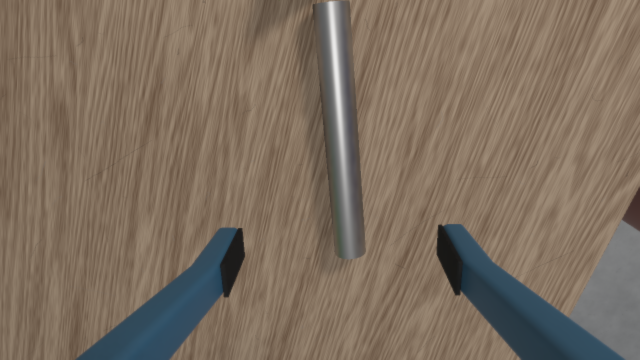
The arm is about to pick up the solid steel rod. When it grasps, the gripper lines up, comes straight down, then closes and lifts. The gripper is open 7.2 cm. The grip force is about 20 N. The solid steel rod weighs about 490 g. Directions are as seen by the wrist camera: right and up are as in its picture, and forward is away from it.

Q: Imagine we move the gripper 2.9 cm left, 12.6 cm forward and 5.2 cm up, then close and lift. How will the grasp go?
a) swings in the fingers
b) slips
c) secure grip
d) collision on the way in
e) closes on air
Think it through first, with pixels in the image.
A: Open fingertips: (233, 136) and (341, 134)
Their height above the table: 0.6 cm
Way in: a finger hits the solid steel rod at (342, 149).
Answer: d
